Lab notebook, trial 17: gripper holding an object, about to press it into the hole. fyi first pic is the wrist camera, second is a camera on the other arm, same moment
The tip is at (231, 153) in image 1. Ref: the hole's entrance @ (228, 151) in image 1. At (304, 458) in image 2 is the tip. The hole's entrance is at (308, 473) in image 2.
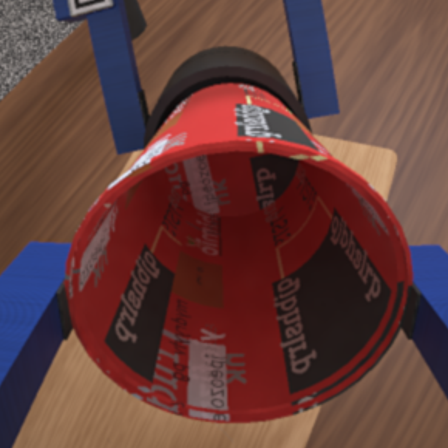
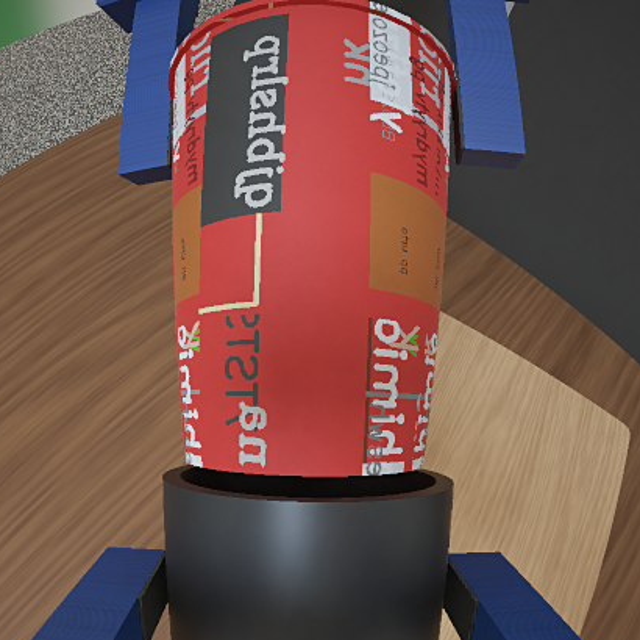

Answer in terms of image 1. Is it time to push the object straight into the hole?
Yes. It's lined up and straight, so slide it straight in.
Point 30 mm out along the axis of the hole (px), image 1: (229, 184)
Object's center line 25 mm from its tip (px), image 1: (232, 181)
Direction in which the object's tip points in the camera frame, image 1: [-0.02, -0.37, 0.93]
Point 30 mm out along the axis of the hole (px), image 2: (311, 331)
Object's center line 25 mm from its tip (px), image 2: (306, 340)
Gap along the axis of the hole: 3.2 mm
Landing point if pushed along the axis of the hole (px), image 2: (303, 473)
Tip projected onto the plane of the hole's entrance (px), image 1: (231, 150)
